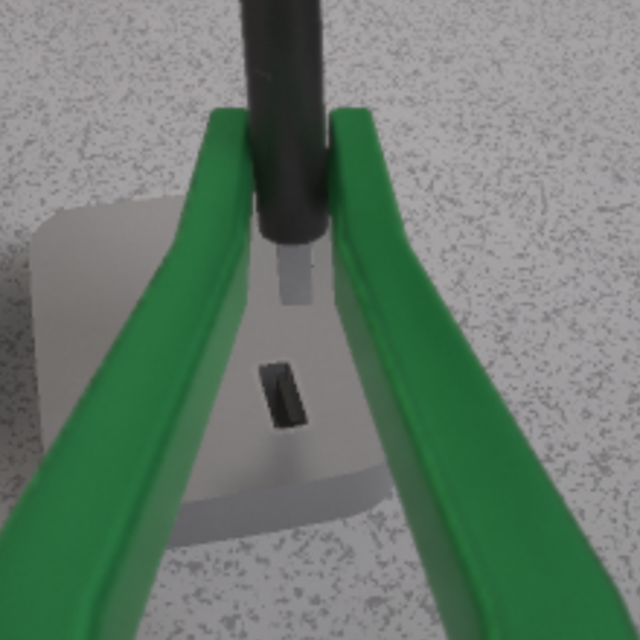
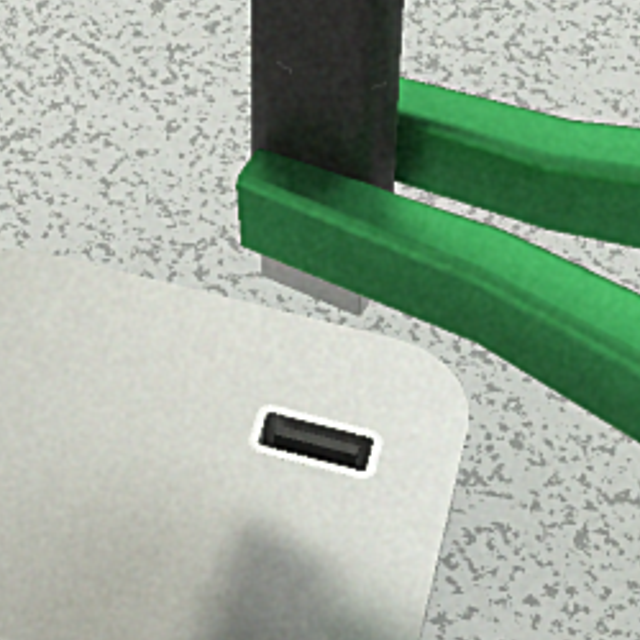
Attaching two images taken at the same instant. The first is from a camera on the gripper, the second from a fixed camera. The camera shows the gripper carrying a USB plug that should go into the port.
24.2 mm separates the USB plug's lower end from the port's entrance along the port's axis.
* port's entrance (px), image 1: (282, 394)
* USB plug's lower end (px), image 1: (297, 275)
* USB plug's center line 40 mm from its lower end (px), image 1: (282, 21)
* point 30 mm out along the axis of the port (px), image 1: (288, 259)
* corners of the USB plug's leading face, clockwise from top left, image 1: (281, 246), (313, 245), (314, 306), (280, 307)
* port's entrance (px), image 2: (315, 441)
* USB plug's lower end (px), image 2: (319, 283)
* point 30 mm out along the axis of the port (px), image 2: (340, 266)
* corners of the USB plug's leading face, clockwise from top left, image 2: (279, 248), (378, 289), (360, 319), (260, 276)
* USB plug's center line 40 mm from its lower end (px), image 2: (326, 28)
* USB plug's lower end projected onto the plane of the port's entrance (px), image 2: (300, 423)
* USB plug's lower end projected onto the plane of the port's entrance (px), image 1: (291, 381)

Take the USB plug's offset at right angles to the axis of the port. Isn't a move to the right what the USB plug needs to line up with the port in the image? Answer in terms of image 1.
No

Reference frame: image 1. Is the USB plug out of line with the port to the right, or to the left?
right

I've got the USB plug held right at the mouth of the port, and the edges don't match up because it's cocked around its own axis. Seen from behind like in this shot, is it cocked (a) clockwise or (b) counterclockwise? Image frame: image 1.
a

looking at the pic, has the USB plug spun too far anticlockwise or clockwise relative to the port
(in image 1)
clockwise

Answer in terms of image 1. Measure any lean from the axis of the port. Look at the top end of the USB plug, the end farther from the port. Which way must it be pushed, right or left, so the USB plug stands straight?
Right

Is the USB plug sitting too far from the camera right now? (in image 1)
Yes

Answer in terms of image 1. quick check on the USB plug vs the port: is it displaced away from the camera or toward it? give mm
away from the camera, 3 mm

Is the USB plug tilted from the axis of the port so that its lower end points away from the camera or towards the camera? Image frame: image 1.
towards

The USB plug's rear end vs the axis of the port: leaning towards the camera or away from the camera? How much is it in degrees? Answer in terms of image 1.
away, 2.2°

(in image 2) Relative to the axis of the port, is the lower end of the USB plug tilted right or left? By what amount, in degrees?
right, 3.7°

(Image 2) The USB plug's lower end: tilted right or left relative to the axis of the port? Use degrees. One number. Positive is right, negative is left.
+3.7

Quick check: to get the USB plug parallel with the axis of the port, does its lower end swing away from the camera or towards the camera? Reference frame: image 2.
towards
